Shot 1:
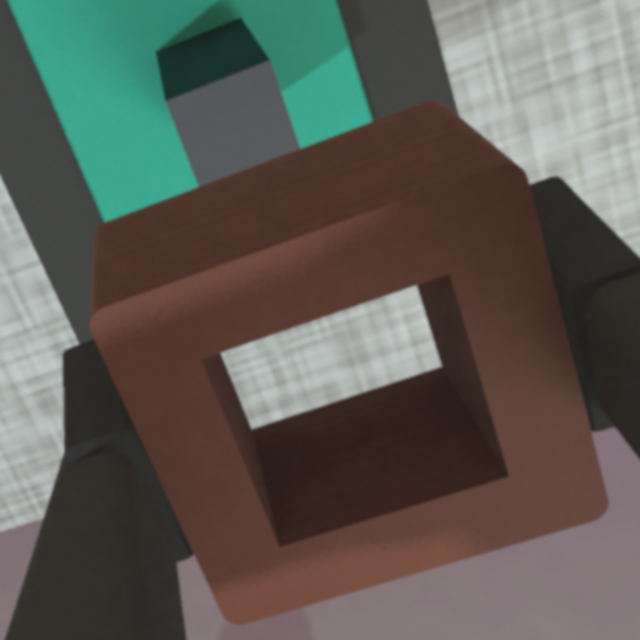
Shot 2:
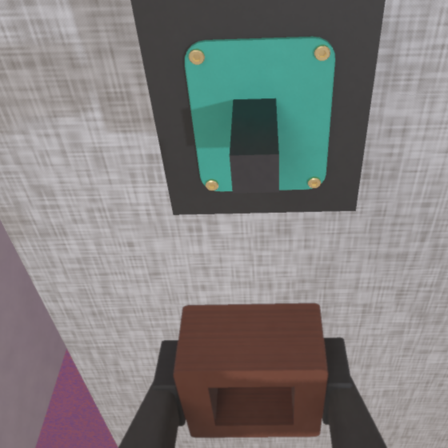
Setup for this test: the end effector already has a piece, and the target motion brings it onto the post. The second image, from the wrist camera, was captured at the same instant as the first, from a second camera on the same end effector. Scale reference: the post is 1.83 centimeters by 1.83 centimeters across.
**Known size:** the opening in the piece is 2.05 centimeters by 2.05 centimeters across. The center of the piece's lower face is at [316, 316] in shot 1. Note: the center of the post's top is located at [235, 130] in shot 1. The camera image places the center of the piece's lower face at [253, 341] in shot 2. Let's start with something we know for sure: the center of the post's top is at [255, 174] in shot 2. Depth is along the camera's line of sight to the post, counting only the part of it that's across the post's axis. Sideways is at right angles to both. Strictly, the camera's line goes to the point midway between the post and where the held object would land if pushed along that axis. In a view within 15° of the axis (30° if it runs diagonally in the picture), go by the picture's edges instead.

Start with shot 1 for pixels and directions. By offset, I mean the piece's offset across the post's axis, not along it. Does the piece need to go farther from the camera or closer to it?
Farther from the camera, by 1.5 mm.
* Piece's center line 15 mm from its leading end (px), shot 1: [349, 395]
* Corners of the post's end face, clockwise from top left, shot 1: [165, 101], [270, 60], [304, 159], [202, 197]
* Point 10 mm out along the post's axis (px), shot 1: [242, 148]
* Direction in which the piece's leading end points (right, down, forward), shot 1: [0.02, -0.40, 0.92]
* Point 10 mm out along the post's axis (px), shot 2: [254, 191]
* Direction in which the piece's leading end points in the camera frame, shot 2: [0.01, -0.68, 0.73]
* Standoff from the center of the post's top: 0.0715 m
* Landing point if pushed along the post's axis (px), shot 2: [254, 177]
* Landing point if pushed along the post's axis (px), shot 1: [234, 121]
